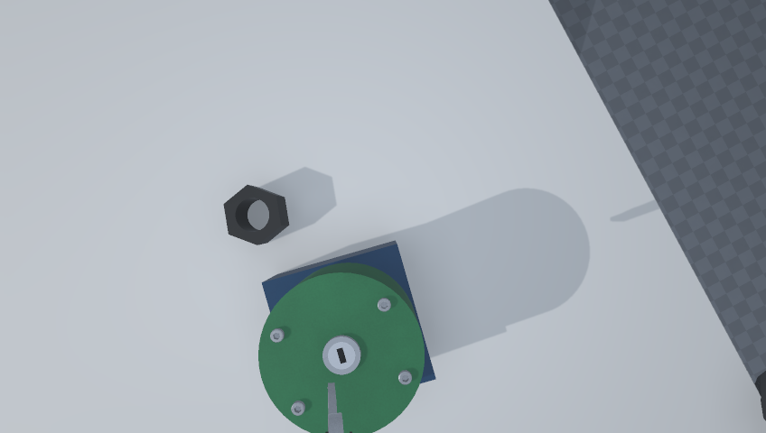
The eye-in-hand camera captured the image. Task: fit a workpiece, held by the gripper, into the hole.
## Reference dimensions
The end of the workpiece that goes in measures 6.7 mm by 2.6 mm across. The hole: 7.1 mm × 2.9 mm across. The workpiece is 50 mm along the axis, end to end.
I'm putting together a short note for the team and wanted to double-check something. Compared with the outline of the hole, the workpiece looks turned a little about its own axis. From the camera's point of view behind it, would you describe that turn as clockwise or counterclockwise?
Clockwise

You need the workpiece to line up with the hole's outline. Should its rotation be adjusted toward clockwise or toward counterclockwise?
It should be adjusted toward counterclockwise.

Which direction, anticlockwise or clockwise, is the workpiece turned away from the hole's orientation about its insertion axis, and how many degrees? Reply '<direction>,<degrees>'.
clockwise,16

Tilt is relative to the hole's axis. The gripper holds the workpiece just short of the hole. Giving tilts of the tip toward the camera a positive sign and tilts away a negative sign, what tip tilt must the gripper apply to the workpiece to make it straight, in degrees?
+5°

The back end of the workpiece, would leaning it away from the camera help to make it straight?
Yes

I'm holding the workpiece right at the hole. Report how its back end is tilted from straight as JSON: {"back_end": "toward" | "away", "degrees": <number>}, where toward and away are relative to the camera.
{"back_end": "toward", "degrees": 5}

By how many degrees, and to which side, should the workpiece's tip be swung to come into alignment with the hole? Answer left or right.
10 degrees, right

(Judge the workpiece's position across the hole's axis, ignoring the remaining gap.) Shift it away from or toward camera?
Toward

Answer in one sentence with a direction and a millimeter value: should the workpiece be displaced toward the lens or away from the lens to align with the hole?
It should be displaced 0.8 mm toward the lens.

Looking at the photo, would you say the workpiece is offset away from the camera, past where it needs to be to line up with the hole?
Yes
